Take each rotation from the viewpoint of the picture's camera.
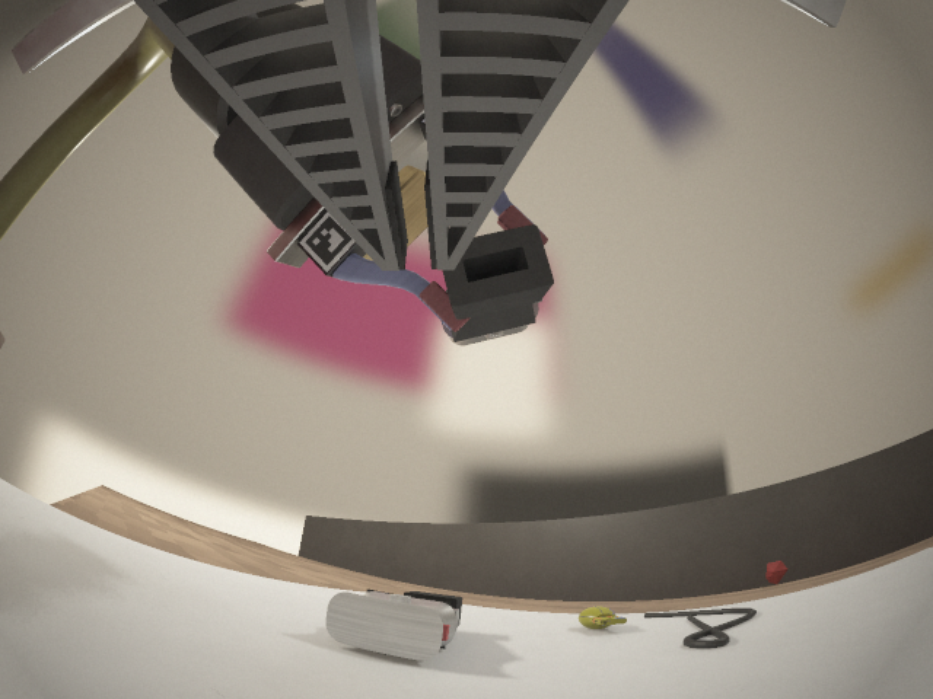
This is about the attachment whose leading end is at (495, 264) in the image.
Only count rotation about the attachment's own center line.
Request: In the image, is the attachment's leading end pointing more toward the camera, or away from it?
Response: toward
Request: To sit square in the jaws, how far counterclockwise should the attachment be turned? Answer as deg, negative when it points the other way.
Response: 31
